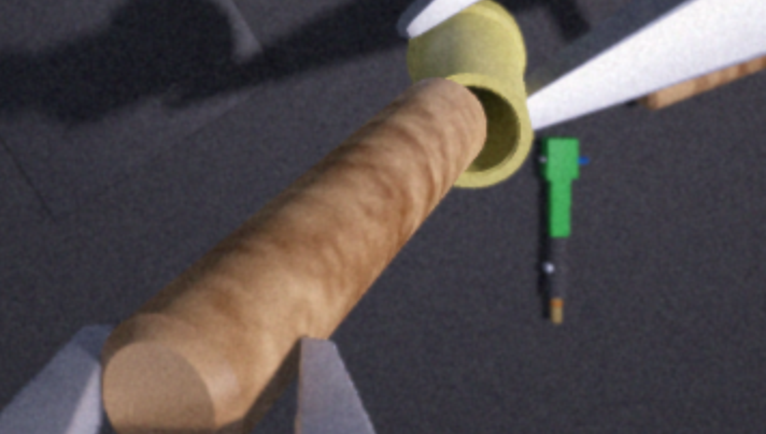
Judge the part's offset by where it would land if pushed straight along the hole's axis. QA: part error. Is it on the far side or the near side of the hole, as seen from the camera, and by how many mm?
Near side, 4.0 mm
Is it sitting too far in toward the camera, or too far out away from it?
Too far in toward the camera
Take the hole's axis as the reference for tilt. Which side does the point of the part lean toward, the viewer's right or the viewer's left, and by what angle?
The viewer's right, 16.6°
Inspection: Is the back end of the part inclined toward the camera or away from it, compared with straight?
The back end is inclined 6.3° toward the camera.
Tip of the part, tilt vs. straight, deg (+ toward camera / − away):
-6.3°
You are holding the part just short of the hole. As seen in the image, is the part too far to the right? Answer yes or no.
No
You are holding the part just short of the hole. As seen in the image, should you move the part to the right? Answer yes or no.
Yes
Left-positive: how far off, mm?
4.7 mm
